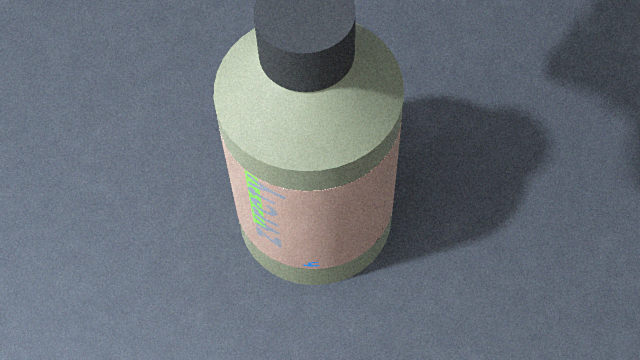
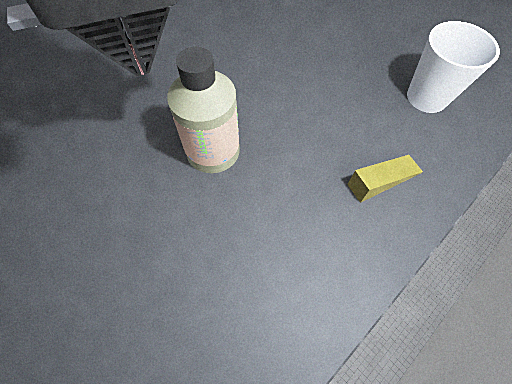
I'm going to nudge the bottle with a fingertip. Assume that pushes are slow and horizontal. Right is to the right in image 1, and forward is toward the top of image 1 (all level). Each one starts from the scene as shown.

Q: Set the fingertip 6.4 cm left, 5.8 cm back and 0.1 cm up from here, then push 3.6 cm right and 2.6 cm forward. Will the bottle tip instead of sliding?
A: Yes

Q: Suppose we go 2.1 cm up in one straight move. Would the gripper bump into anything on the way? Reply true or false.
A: false

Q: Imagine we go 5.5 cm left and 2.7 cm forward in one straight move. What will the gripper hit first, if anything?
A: Nothing

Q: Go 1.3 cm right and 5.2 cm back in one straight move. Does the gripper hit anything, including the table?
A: No
